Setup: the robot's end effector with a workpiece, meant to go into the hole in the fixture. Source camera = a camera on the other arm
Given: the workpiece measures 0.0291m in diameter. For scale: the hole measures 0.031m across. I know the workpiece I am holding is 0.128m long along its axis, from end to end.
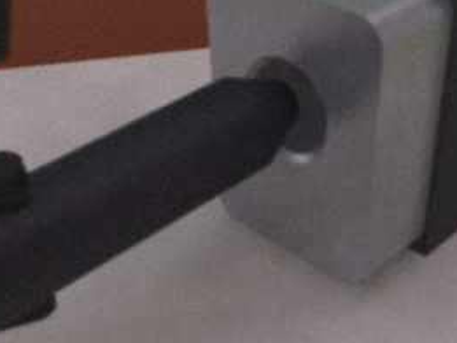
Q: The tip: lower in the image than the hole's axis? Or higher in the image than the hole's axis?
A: higher
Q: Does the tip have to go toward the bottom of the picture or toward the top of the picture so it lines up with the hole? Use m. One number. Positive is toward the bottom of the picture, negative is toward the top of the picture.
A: +0.003
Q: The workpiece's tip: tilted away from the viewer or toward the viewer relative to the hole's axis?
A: toward
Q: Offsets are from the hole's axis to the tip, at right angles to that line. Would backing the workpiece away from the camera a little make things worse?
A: No
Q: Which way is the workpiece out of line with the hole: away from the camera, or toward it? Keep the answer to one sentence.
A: It is out of line toward the camera.
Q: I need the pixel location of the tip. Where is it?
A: [283, 101]
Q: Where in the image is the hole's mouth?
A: [284, 110]
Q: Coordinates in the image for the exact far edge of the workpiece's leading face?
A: [271, 108]
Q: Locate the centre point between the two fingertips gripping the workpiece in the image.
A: [40, 235]
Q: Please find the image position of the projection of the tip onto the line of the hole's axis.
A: [282, 112]
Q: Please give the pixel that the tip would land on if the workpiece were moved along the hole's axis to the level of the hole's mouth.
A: [285, 100]
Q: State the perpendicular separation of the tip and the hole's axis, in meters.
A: 0.004
